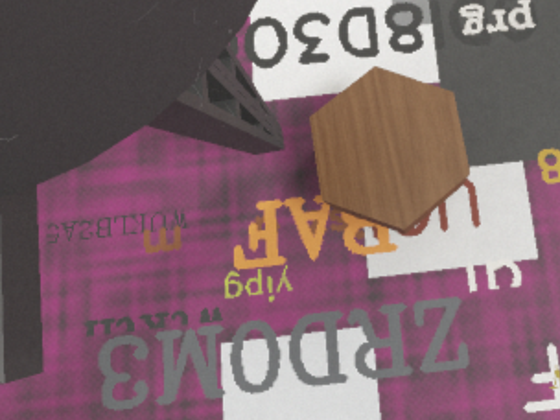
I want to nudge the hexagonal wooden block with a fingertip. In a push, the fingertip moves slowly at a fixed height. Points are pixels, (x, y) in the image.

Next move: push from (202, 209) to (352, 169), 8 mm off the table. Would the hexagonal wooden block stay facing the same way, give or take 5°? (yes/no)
yes
